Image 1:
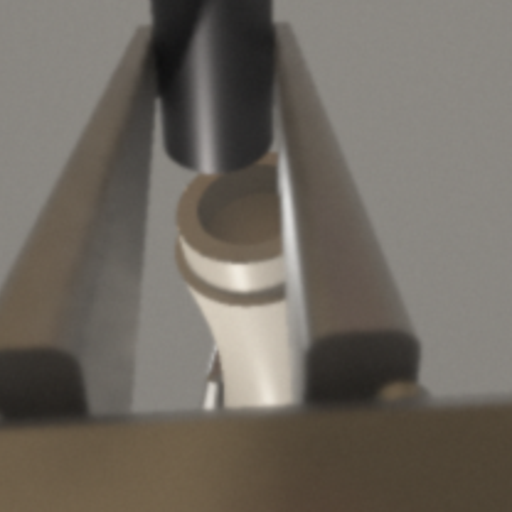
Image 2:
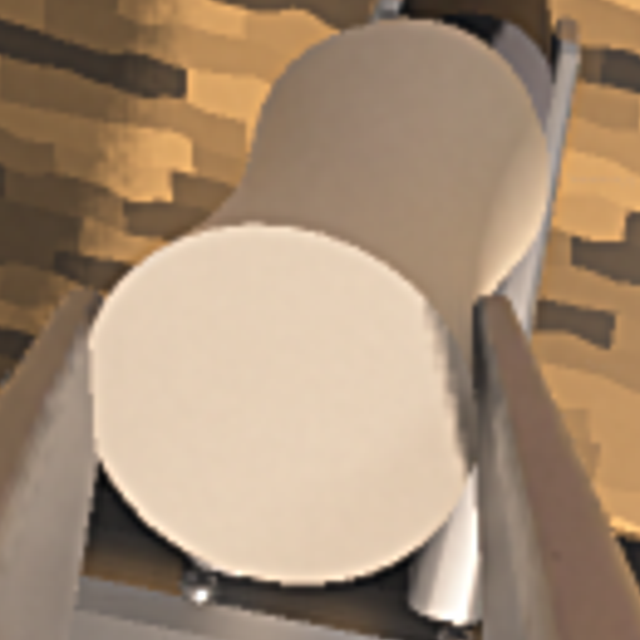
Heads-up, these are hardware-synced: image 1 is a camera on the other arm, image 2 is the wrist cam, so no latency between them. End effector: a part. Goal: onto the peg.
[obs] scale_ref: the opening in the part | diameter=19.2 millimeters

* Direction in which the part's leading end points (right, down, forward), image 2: [0.14, -0.42, 0.90]
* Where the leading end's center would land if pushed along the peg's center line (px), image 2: (420, 91)
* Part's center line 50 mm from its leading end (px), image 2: (308, 351)
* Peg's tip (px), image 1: (218, 136)
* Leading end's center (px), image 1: (251, 202)
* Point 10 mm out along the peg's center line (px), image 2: (466, 128)
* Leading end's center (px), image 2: (414, 141)
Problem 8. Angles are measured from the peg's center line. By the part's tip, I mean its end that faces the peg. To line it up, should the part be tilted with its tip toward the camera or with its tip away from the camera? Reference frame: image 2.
Tilt it 3.7° with its tip toward the camera.
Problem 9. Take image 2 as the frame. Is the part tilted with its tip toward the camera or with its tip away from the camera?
It's tilted 3.7° with its tip away from the camera.
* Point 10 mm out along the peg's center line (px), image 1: (220, 182)
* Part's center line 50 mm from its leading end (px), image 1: (288, 376)
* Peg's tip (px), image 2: (469, 92)
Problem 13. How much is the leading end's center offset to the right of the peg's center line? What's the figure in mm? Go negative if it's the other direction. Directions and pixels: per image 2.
-5.4
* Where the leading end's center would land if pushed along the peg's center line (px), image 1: (250, 140)
